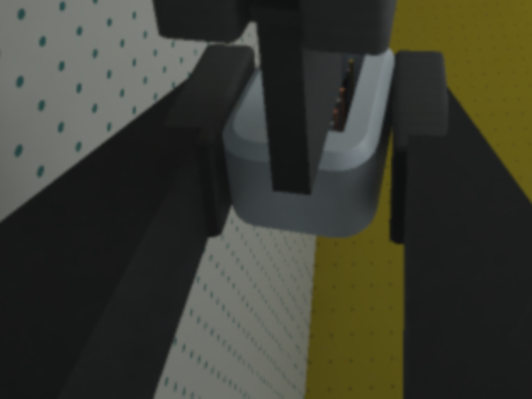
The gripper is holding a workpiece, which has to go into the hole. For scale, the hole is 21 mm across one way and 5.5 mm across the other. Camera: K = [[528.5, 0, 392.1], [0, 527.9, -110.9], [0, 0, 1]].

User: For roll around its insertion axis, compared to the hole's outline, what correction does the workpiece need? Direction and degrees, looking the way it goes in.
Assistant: Clockwise 2°

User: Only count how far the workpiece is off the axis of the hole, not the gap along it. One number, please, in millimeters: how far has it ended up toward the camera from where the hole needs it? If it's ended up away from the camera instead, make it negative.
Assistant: +14 mm

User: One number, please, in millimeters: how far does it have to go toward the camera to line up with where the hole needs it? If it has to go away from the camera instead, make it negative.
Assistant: -14 mm

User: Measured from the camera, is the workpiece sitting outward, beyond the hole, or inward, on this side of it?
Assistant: Inward

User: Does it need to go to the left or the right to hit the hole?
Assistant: right

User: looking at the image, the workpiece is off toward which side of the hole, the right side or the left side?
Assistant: the left side

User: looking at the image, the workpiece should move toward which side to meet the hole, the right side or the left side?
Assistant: the right side
